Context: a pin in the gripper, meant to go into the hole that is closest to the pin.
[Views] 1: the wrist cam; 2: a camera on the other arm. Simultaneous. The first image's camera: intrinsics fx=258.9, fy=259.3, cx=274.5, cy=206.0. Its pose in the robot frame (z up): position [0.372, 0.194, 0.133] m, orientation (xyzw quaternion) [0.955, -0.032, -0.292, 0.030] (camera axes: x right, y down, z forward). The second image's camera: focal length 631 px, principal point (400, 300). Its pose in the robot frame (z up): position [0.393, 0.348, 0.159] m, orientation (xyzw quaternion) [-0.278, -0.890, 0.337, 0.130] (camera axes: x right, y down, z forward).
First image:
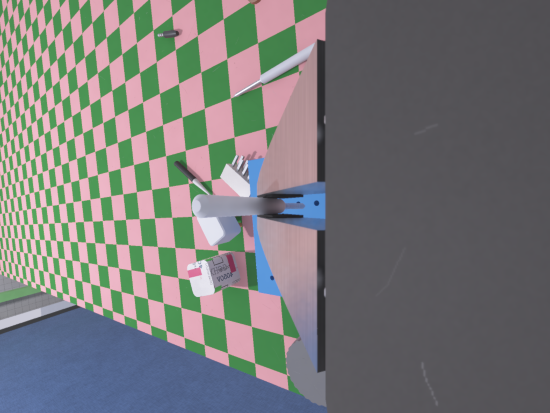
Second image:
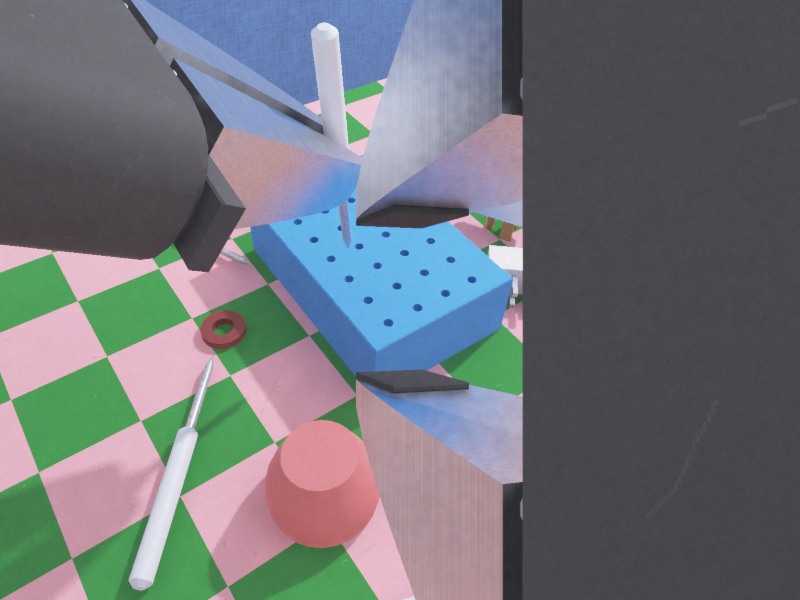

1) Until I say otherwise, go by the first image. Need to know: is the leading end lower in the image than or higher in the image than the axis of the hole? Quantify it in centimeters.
Lower, 0.1 cm
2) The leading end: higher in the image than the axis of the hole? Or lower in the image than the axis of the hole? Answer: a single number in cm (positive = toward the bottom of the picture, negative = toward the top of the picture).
0.1
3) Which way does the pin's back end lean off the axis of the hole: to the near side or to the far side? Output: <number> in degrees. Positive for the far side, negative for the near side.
-7
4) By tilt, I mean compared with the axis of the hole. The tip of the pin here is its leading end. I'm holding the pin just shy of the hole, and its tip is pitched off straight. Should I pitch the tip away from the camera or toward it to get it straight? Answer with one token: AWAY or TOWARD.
TOWARD
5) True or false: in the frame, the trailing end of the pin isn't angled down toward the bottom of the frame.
True
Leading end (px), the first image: (305, 206)
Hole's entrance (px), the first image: (316, 203)
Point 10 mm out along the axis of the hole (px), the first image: (310, 204)
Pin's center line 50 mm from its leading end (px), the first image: (267, 206)
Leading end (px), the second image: (348, 248)
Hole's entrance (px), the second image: (349, 278)
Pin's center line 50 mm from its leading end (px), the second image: (337, 154)
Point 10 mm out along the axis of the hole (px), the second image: (348, 262)
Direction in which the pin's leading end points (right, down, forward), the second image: [0.00, 0.58, 0.82]
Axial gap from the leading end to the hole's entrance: 1.7 cm
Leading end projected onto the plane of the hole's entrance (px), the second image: (348, 277)
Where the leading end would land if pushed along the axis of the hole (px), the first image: (316, 204)
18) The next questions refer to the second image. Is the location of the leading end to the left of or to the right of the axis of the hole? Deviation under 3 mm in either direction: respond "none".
none
